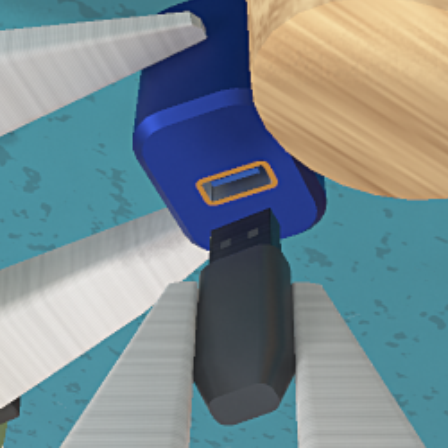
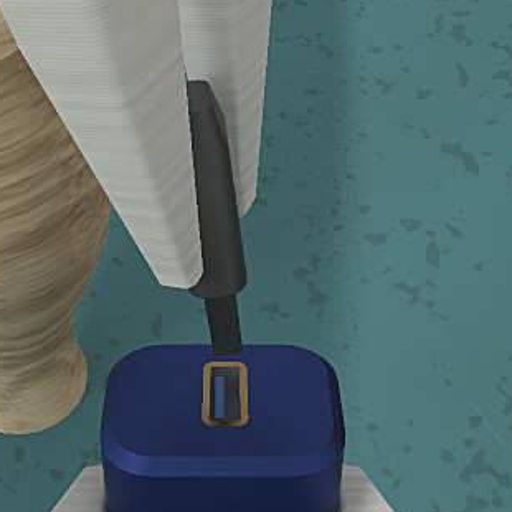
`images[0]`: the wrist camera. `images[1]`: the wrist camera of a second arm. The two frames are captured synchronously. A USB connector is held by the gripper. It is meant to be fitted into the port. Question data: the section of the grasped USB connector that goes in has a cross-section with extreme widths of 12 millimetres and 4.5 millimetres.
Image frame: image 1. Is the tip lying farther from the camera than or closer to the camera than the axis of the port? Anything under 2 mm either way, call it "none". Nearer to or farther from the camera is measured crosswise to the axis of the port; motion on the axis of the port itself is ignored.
none

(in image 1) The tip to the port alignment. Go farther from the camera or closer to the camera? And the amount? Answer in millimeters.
0.4 mm farther

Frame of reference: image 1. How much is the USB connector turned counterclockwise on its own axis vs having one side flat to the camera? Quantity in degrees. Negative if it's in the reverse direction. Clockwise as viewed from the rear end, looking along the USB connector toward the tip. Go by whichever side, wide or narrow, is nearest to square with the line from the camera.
26

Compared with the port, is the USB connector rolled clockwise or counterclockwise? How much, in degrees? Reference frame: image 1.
3° counterclockwise

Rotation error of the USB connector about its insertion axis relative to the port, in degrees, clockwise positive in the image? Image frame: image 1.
-3

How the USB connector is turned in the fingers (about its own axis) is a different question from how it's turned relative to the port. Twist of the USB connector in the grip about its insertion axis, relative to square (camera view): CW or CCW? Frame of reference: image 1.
CCW

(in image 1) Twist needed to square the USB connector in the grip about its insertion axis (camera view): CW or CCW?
CW

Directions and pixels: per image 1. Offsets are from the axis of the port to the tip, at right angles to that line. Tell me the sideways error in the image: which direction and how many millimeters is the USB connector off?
Right, 1.5 mm

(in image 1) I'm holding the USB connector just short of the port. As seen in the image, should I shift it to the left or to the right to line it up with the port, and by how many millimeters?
To the left, 1.5 mm

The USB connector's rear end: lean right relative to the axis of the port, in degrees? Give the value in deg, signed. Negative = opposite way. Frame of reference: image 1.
-1

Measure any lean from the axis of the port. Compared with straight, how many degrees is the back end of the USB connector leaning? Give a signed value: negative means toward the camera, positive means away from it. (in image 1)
-8°

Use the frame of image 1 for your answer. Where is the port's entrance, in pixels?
(236, 183)

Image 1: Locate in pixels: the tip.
(245, 227)

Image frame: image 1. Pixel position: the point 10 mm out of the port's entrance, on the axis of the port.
(237, 221)

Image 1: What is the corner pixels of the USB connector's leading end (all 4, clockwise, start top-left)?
(209, 230), (269, 206), (280, 224), (220, 248)

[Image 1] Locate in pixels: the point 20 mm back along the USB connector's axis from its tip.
(244, 304)

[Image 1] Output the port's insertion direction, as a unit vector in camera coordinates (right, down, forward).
[-0.01, -0.56, 0.83]

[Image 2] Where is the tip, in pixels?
(226, 331)

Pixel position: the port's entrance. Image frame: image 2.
(225, 392)

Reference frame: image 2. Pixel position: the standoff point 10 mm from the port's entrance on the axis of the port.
(225, 347)

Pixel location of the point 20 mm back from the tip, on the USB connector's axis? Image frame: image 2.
(209, 226)

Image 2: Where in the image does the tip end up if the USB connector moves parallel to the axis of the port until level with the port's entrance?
(226, 386)

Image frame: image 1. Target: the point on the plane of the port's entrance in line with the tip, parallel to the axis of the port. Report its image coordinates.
(244, 181)
